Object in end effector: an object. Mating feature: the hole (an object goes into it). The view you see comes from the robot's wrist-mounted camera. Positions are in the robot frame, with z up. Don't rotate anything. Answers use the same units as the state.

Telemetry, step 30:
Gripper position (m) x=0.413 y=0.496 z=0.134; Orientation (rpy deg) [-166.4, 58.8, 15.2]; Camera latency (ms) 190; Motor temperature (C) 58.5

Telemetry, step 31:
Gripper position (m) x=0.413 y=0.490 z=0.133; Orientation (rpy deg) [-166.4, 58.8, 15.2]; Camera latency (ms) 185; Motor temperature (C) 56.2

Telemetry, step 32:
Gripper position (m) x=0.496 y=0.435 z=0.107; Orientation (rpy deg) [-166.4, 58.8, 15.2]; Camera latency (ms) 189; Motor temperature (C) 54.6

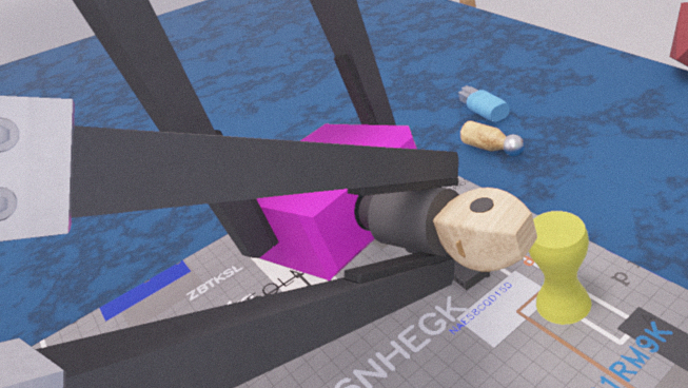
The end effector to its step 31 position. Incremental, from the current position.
x=-0.083 y=0.055 z=0.026
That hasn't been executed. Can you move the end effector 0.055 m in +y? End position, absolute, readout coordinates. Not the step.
x=0.496 y=0.490 z=0.107
